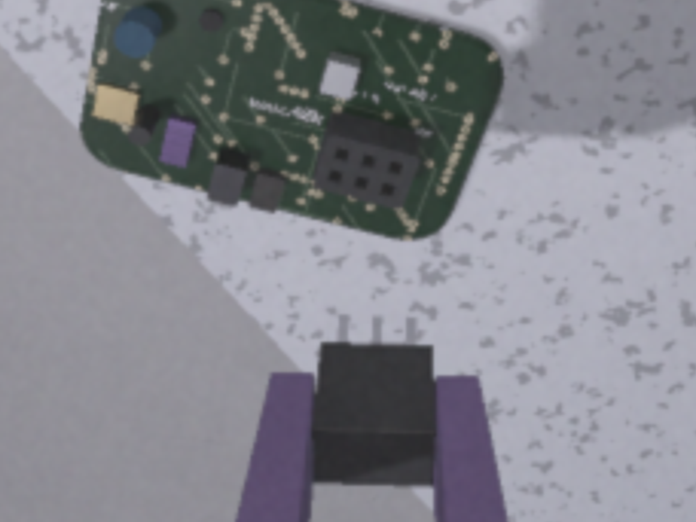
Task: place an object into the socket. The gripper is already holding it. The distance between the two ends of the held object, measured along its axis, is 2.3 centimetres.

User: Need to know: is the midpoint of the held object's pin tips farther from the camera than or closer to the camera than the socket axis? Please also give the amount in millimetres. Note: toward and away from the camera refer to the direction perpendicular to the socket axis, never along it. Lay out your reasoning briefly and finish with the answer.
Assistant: Leading end at (377, 331), socket at (365, 173)
Gap along the axis ≈ 35.7 mm
Pushed straight in, it lands at (383, 191)
Its miss has a component of 17.1 px farther from the camera
Scale that way ≈ 4.4 px/mm
Offset = 17.1 / 4.4 = 3.9 mm
Final answer: 3.9 mm farther
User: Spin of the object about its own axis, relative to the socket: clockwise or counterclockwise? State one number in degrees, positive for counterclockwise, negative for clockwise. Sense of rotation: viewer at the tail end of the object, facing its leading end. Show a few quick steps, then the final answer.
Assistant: Across its leading end, its midline runs from (339, 330) to (415, 332)
Matched to the socket, that would run from (340, 323) to (413, 339)
So it's rolled about 15° counterclockwise
Final answer: 15
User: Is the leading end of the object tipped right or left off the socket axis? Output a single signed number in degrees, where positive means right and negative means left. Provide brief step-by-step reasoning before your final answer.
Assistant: Leading end at (377, 331)
20 mm back along its center line: (373, 443)
If it were straight, that would be at (372, 440)
The difference has a component of 1.3 px right
At about 7.4 px/mm, that's 1.3 / 7.4 = 0.2 mm
Its tail end leans asin(0.2 / 20) = 1° that way, so its leading end points left
Final answer: -1
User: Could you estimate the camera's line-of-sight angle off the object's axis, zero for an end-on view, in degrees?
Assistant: 46
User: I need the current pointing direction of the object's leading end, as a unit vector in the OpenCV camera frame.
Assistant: [0.03, -0.47, 0.88]
